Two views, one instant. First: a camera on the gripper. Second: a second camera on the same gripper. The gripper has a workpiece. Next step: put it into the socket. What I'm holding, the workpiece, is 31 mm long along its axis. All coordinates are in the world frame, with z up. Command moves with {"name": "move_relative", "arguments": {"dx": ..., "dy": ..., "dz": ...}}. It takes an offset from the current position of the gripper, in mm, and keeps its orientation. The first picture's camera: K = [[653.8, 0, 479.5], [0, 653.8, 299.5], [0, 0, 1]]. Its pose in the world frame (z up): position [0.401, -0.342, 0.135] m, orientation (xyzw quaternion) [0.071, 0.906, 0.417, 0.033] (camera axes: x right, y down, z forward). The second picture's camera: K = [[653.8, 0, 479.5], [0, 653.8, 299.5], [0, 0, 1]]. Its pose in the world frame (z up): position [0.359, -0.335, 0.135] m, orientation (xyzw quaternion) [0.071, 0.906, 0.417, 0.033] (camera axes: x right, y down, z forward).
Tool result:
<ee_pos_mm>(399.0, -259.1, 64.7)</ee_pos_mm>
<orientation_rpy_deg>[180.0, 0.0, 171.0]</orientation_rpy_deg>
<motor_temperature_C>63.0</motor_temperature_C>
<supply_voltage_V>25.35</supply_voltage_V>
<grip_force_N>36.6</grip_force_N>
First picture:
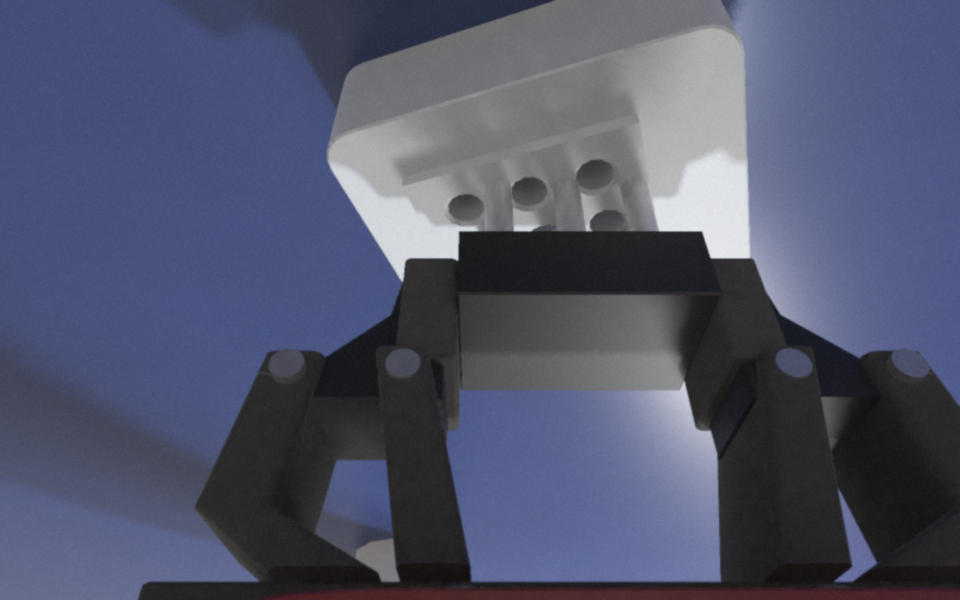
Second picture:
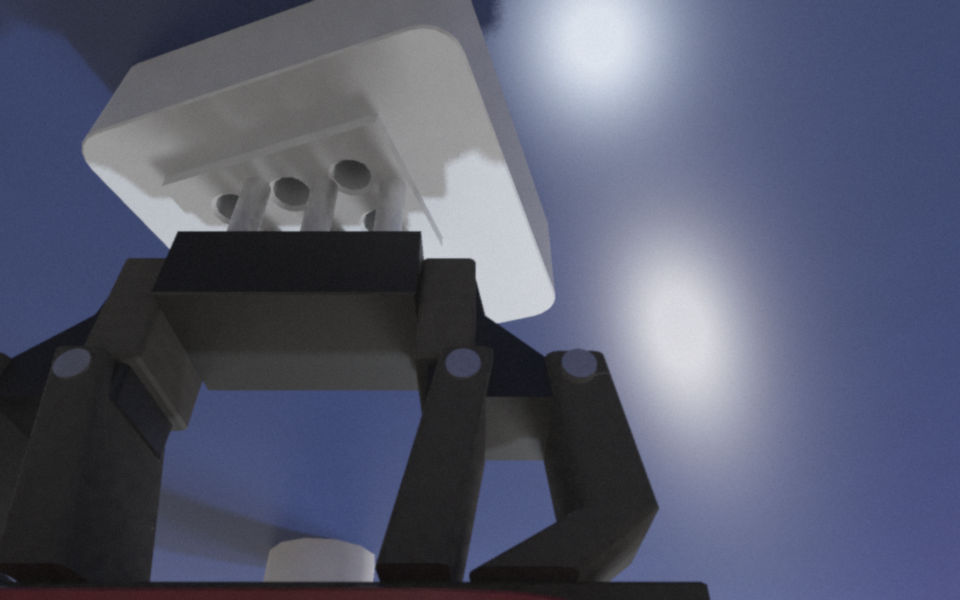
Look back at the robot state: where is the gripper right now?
(399.0, -259.1, 64.7)
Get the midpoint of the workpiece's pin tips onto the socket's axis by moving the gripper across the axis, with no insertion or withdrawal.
{"name": "move_relative", "arguments": {"dx": 4.7, "dy": 0.6, "dz": 0.0}}
